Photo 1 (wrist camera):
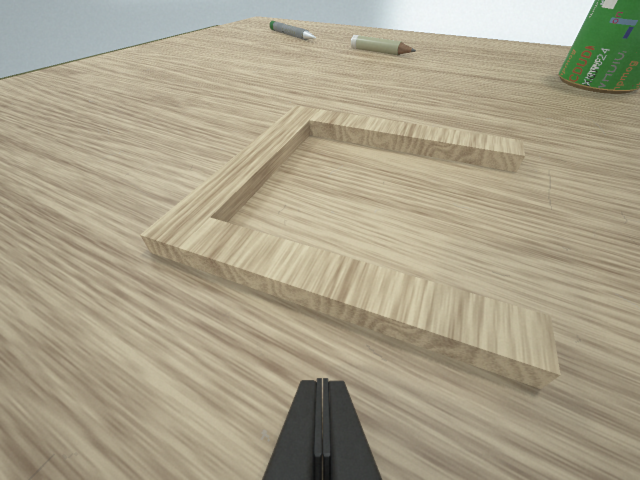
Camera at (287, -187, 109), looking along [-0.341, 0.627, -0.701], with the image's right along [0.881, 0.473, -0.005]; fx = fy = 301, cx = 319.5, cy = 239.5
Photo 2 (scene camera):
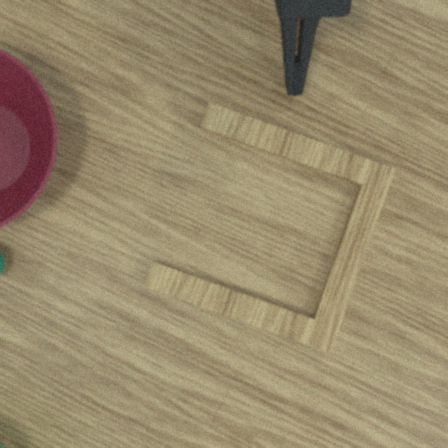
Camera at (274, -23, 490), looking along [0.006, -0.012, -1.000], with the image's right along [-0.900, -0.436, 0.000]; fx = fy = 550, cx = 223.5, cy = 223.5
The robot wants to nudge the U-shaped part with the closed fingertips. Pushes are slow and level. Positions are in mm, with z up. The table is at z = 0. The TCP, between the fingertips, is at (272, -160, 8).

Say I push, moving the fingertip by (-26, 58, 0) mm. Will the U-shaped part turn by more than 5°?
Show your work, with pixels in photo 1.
The push goes from (322, 404) to (331, 253).
In photo 1, it goes mostly up.
The center of mass is at (334, 180).
The push's line passes through the center of mass.
Pushing up, through the center of mass, slides it with almost no turn.
Answer: No.
